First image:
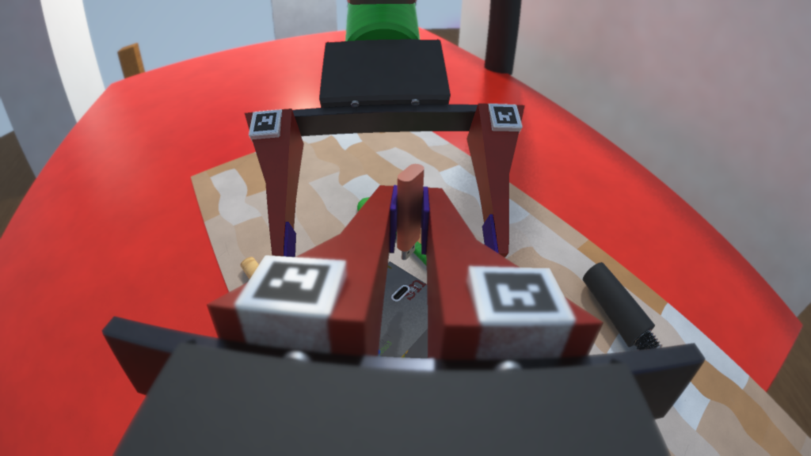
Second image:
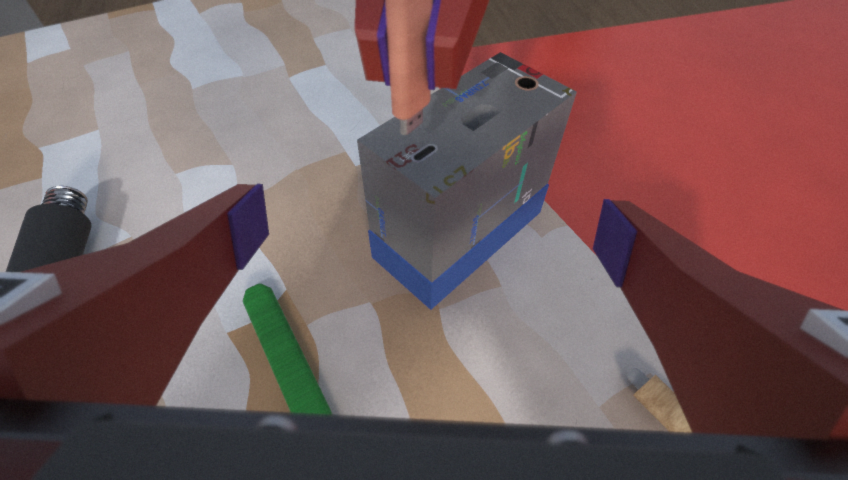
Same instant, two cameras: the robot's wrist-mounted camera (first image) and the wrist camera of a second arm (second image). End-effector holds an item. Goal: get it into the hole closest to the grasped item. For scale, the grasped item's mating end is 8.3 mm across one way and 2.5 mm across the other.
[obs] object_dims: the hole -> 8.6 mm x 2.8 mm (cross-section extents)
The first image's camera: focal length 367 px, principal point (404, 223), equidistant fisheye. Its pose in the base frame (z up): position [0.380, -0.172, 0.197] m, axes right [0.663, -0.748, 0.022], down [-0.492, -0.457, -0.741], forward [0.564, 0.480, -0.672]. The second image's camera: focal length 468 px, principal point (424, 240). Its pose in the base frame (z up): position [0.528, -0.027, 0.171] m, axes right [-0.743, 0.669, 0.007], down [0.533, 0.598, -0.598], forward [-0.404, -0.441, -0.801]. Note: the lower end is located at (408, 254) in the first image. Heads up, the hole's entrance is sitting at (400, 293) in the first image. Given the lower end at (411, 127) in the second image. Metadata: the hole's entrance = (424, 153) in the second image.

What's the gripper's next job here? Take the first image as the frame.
Turn the item 6 degrees clockwise, as seen from its top. Move the item 2.6 mm left and 7.9 mm towards the camera. Then guide it straight in.
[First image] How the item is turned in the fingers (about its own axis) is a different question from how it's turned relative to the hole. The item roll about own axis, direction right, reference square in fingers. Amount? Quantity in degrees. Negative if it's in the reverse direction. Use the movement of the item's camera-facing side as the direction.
-31
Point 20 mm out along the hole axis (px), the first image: (401, 262)
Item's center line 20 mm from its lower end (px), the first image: (409, 217)
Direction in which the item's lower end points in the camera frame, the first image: [-0.02, 0.75, 0.66]
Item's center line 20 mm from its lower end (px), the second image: (410, 64)
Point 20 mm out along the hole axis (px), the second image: (425, 100)
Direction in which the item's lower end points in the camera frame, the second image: [-0.01, 0.58, 0.81]
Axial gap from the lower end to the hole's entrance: 16.5 mm
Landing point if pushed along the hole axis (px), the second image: (412, 169)
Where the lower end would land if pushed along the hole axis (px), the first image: (407, 279)
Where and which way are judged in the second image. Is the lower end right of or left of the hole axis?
Left
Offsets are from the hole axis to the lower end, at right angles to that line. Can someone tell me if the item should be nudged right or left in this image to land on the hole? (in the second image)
It should be nudged right.
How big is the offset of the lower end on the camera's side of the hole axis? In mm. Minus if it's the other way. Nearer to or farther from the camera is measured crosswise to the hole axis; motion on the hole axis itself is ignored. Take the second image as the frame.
7.5
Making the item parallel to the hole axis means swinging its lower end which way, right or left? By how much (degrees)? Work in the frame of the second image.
0 degrees
